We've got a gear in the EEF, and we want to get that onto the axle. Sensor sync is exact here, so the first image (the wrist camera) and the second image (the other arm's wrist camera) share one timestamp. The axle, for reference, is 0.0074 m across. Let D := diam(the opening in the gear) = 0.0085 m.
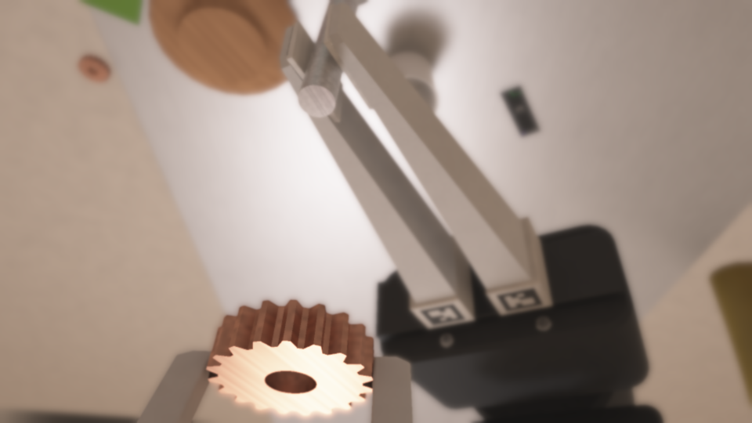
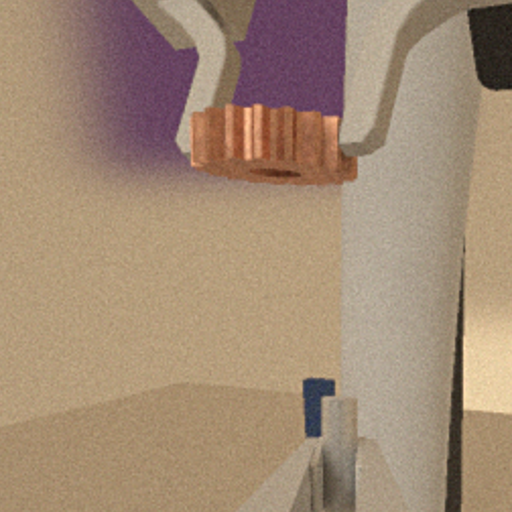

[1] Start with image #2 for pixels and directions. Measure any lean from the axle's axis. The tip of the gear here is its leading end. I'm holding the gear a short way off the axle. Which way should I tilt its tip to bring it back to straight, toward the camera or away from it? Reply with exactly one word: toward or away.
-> toward

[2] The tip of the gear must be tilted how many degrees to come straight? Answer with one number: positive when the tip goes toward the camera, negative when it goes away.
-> +2.0°

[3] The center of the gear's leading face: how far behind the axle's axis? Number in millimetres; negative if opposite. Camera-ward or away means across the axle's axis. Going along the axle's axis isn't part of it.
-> -19

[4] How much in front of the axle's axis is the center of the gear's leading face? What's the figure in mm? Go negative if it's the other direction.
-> 19

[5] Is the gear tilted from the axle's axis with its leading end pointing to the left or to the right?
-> Left

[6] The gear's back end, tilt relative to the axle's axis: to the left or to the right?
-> Right
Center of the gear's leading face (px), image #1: (296, 342)
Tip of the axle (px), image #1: (316, 101)
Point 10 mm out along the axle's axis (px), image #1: (307, 134)
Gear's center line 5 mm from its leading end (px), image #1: (292, 370)
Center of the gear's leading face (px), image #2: (275, 173)
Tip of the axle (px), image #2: (339, 397)
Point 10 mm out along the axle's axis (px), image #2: (339, 348)
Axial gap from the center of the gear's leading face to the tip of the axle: 39 mm
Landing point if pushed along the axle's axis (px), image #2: (282, 410)
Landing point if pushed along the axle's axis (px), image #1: (329, 185)
